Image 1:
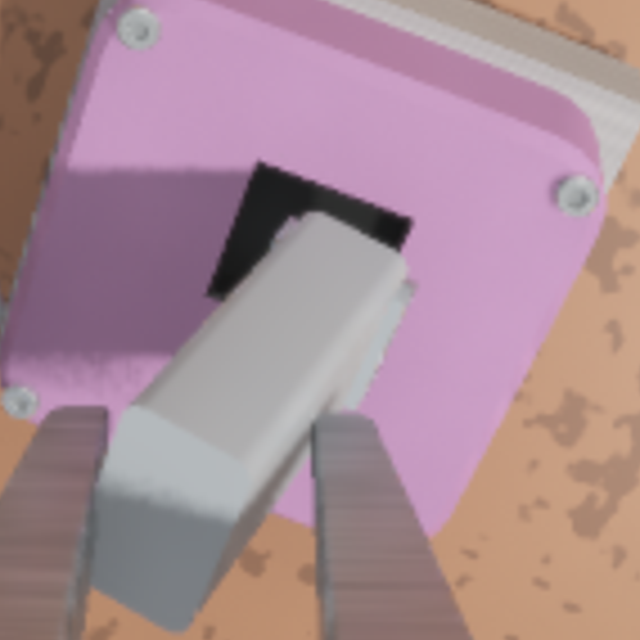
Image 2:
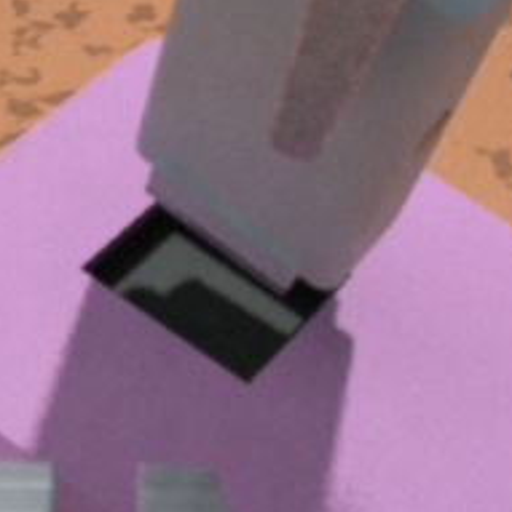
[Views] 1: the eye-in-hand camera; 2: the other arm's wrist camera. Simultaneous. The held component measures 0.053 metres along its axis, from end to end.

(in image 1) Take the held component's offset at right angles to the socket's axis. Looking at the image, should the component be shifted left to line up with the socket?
Yes

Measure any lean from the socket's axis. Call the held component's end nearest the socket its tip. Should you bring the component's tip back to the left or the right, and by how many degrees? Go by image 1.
The left, 15°

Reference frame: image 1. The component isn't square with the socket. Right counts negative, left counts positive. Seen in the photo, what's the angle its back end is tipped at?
15°

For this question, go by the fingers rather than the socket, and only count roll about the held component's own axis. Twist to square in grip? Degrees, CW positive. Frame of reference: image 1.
-18°

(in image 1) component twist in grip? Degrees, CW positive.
+18°

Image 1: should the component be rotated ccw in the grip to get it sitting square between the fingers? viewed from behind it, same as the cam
yes
